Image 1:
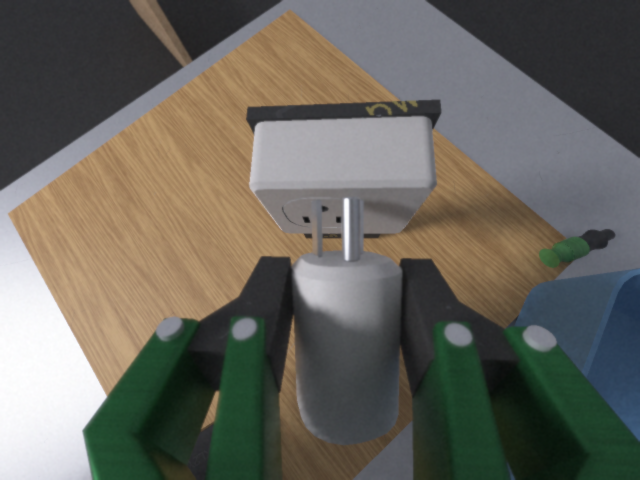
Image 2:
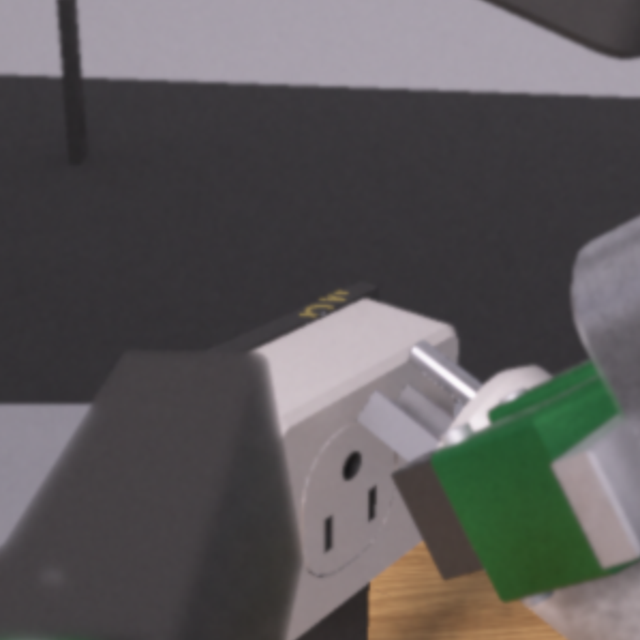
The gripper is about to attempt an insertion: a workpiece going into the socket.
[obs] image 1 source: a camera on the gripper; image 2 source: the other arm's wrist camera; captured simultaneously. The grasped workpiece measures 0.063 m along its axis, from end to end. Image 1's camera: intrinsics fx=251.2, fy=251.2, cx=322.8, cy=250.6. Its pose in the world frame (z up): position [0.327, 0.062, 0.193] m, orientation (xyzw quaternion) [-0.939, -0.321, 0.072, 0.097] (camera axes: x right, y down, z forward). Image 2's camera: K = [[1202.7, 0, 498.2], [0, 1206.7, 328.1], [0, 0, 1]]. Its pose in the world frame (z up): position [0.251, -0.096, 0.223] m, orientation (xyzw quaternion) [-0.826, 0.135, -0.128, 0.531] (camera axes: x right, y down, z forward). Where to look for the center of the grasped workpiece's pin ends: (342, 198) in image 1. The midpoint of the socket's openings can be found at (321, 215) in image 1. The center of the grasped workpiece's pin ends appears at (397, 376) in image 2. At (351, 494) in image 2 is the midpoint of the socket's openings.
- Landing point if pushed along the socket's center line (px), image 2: (380, 370)
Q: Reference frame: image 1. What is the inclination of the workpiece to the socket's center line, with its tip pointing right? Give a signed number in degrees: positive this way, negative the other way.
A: -2
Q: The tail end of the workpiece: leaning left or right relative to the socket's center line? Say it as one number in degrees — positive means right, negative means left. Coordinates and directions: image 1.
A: +2
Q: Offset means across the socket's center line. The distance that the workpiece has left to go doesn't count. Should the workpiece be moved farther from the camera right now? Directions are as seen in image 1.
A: Yes
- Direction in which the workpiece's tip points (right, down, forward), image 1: [-0.02, -0.99, -0.14]
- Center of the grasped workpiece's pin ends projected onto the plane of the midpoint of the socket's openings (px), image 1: (342, 186)
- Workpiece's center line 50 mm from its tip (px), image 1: (344, 365)
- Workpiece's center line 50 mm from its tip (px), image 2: (623, 555)
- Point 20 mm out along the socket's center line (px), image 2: (442, 532)
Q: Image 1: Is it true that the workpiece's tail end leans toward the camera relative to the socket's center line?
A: No
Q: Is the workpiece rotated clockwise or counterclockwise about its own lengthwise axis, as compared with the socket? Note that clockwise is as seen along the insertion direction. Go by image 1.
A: Clockwise
